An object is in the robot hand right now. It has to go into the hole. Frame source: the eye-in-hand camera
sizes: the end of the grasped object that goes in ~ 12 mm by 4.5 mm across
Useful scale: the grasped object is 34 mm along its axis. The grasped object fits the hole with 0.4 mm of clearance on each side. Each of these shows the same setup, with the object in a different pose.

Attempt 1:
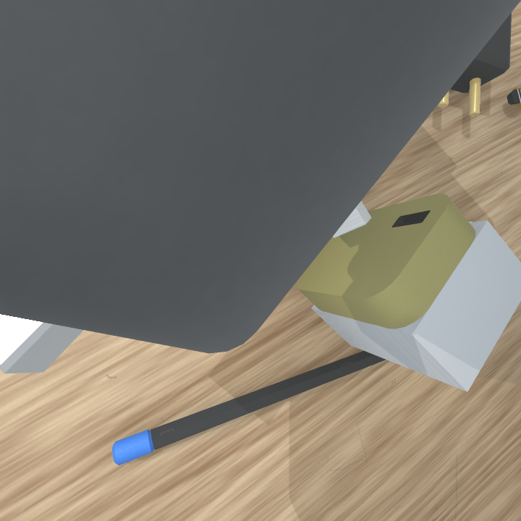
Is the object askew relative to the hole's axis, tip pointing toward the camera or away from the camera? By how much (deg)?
Toward, 10 deg
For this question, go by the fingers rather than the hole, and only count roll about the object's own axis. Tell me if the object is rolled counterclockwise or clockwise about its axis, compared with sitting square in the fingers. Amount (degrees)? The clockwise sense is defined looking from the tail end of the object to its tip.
Counterclockwise, 23 deg
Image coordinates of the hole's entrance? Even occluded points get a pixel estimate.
(410, 219)
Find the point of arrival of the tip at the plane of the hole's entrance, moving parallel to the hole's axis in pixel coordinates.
(377, 255)
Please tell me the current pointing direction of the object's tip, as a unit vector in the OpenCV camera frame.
[0.55, 0.83, 0.12]
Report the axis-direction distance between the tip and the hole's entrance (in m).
0.0119 m

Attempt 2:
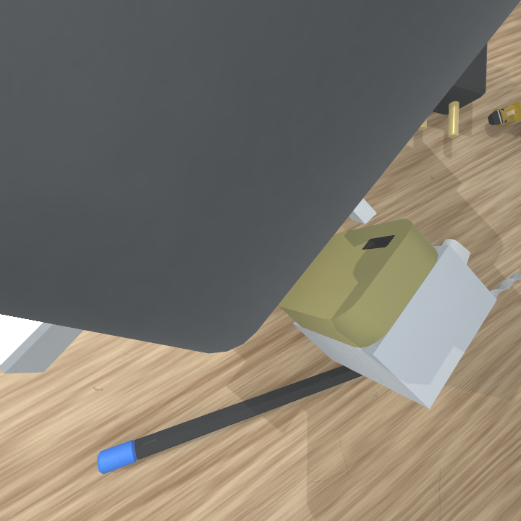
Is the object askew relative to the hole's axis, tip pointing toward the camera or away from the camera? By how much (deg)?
Away, 2 deg
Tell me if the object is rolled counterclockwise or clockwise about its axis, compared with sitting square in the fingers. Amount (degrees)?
Clockwise, 21 deg
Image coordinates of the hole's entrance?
(377, 242)
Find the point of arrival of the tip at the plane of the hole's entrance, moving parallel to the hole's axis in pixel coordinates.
(386, 241)
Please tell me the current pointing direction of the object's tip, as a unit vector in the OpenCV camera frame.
[0.71, 0.67, 0.22]
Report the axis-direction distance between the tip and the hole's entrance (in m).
0.0110 m

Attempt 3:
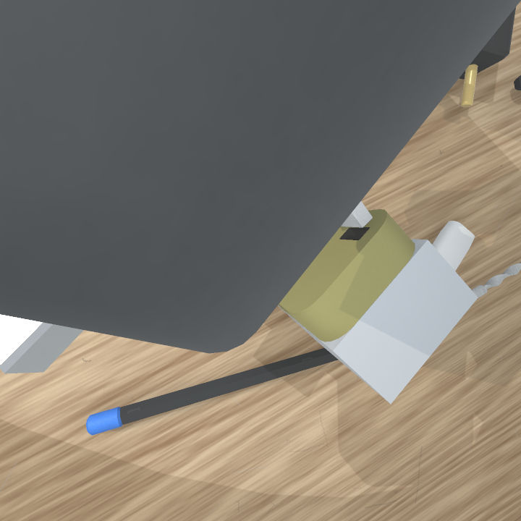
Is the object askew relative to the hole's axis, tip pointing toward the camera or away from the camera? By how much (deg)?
Away, 2 deg
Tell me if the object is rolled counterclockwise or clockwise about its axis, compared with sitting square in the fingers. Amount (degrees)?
Clockwise, 8 deg
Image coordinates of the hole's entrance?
(353, 233)
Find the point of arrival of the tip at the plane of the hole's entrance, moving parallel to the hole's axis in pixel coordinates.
(360, 226)
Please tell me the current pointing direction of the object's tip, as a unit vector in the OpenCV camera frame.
[0.63, 0.72, 0.28]
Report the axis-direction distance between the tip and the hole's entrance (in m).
0.0016 m

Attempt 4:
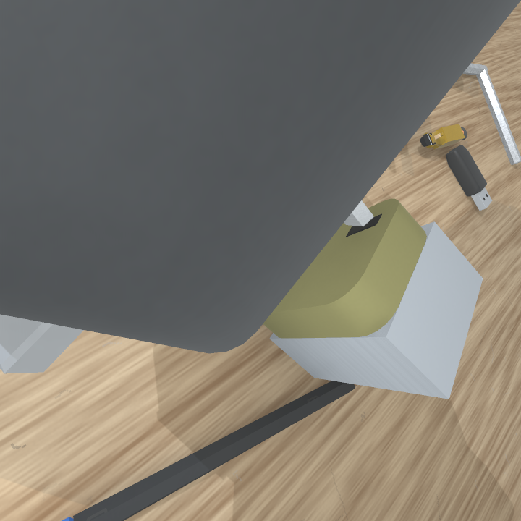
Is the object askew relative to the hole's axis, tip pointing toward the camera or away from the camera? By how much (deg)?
Toward, 2 deg
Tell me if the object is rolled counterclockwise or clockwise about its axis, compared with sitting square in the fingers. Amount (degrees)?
Clockwise, 14 deg
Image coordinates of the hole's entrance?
(363, 225)
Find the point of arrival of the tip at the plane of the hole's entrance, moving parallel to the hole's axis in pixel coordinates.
(363, 225)
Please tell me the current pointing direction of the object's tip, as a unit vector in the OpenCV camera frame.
[0.66, 0.73, 0.21]
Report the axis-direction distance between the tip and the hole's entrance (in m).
0.0018 m

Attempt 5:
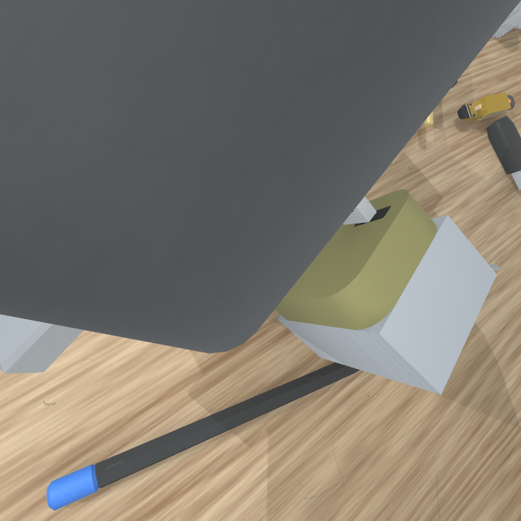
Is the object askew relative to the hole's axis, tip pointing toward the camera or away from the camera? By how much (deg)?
Away, 4 deg
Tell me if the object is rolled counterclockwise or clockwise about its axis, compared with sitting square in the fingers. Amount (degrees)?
0 deg
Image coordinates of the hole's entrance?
(371, 216)
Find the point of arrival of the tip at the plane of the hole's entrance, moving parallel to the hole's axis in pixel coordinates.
(361, 220)
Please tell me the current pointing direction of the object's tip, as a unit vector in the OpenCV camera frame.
[0.67, 0.68, 0.30]
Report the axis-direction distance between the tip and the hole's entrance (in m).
0.0006 m

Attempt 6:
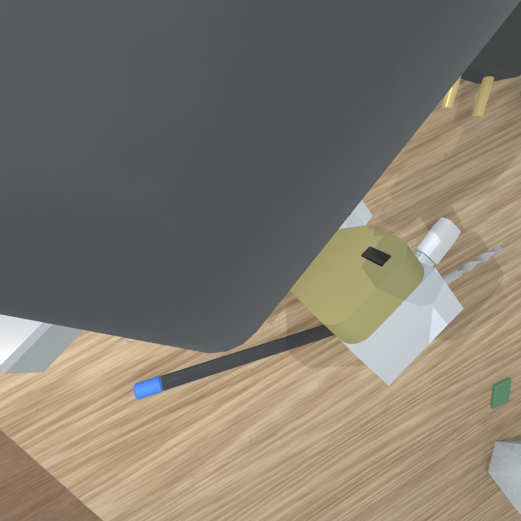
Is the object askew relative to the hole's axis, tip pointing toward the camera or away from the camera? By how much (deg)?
Toward, 8 deg
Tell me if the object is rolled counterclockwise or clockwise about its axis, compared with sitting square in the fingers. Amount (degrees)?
Counterclockwise, 7 deg
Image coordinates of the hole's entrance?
(375, 255)
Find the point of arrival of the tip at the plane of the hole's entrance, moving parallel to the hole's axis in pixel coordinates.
(388, 266)
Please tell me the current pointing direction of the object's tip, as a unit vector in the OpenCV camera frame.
[0.61, 0.72, 0.34]
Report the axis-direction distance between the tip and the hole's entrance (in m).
0.0221 m
